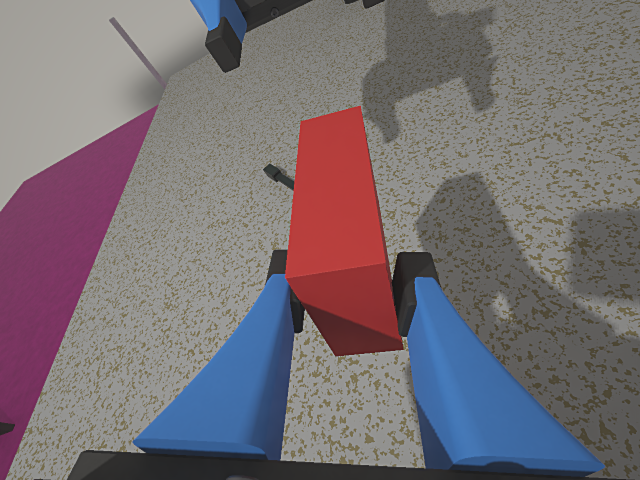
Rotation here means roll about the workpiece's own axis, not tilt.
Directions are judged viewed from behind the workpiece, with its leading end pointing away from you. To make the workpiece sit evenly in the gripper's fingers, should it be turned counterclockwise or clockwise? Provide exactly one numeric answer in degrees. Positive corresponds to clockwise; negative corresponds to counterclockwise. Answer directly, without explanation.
14

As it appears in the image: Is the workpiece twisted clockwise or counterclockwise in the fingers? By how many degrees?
Counterclockwise, 14 deg

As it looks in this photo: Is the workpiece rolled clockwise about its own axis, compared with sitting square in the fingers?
No
